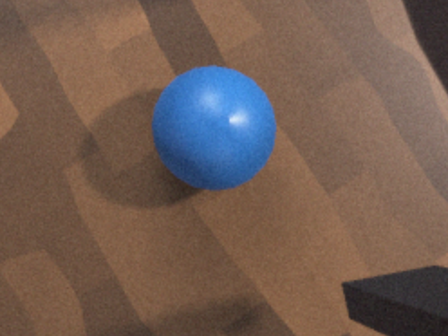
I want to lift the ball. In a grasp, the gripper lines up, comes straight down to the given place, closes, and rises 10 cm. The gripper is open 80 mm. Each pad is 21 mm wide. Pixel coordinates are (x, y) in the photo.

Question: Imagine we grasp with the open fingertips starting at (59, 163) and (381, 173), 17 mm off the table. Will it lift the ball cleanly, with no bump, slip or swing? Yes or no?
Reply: Yes
